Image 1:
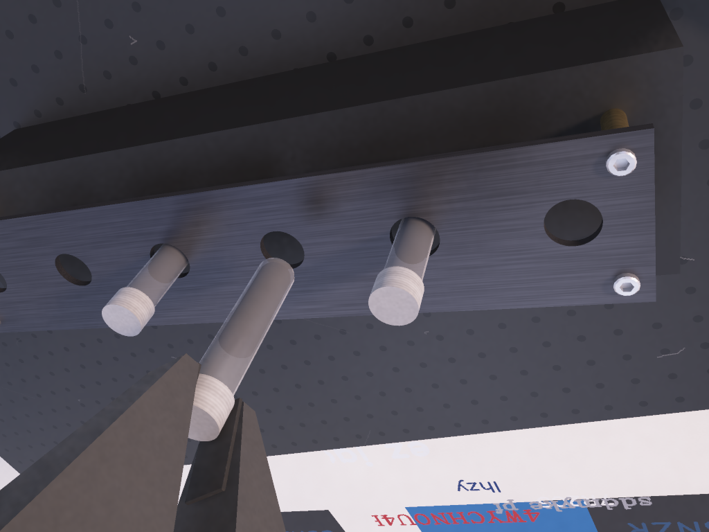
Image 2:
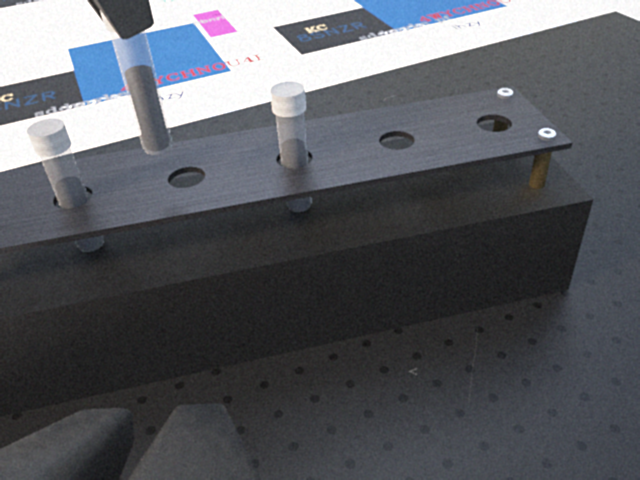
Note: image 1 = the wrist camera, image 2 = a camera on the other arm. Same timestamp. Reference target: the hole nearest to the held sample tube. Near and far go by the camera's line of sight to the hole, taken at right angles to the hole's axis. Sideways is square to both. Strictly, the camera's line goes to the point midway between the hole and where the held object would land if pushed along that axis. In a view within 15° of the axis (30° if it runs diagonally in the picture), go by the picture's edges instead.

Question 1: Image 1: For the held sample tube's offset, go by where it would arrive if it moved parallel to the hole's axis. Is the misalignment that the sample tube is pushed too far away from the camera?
No
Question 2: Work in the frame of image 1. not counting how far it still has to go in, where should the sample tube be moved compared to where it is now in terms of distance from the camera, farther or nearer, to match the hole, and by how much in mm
farther, 6.1 mm
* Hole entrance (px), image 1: (282, 250)
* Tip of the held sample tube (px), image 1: (278, 271)
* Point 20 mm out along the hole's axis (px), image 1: (249, 305)
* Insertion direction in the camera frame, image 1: [0.25, -0.59, 0.76]
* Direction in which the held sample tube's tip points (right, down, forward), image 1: [0.25, -0.59, 0.76]
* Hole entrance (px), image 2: (186, 177)
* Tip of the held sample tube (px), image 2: (158, 147)
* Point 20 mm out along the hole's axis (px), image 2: (172, 116)
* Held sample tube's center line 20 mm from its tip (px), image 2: (140, 80)
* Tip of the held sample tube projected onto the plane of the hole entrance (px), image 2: (168, 186)
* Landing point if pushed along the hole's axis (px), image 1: (297, 236)
